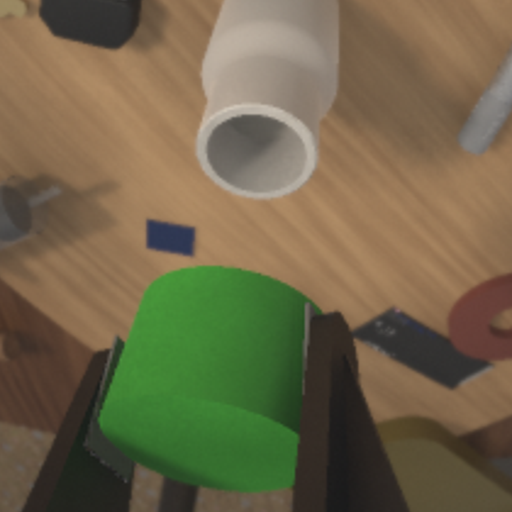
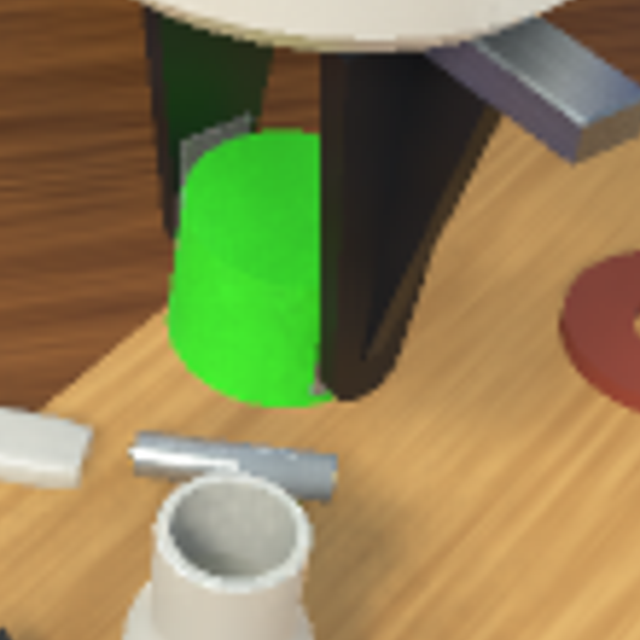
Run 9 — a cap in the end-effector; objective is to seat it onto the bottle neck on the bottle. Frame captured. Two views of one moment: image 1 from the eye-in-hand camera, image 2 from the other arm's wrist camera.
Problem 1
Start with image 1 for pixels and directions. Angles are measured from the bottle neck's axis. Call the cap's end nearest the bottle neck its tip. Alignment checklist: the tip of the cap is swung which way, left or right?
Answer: right

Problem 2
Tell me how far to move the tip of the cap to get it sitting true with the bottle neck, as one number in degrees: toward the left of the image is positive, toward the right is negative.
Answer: 3°

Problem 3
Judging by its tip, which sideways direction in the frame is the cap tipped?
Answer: Right

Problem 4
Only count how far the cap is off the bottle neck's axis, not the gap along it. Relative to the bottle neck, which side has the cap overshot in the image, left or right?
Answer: Right

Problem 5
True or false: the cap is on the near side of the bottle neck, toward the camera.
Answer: False
